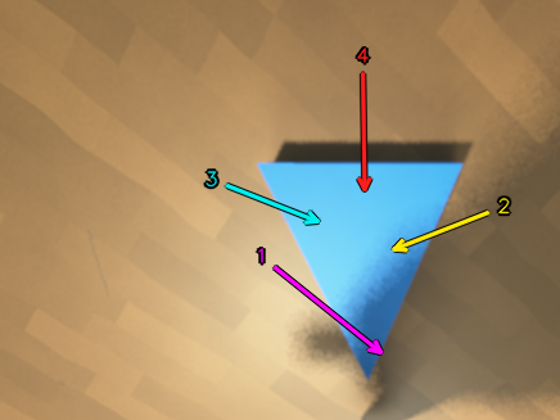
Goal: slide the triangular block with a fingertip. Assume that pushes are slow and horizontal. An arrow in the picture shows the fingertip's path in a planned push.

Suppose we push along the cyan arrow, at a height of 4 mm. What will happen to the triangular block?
It slides, and turns clockwise by about 20° (seen from above).
